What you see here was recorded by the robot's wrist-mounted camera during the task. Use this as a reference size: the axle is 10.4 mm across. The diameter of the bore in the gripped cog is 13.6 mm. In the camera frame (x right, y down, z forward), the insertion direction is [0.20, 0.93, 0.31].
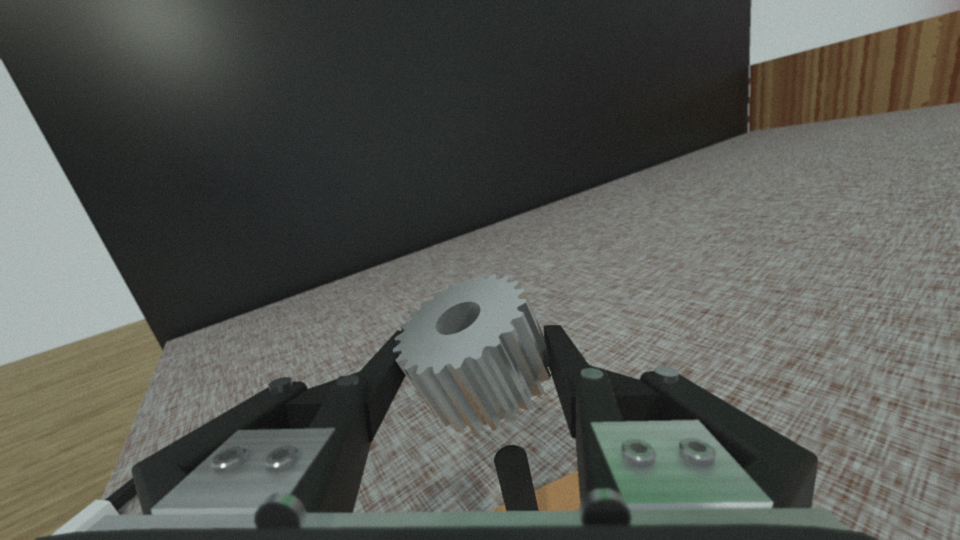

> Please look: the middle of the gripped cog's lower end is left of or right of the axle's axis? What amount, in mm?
Left, 0.5 mm
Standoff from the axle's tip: 26.5 mm
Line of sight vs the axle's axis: 44°
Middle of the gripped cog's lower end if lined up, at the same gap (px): (494, 387)

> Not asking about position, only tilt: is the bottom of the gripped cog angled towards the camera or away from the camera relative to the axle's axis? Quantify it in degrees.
Away, 8°

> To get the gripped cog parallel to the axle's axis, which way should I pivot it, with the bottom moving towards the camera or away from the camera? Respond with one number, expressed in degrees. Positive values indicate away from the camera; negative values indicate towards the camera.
-8
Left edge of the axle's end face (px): (494, 462)

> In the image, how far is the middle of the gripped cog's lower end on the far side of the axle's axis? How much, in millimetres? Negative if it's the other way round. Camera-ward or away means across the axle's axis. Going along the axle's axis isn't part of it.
+6.9

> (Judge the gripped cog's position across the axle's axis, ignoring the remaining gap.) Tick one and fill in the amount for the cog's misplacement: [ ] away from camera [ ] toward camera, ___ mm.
Away from camera, 6.9 mm

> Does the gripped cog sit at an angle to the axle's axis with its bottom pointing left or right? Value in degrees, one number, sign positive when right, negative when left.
+12
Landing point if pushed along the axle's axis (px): (505, 442)
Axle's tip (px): (510, 458)
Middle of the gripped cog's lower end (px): (489, 374)
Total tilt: 15°
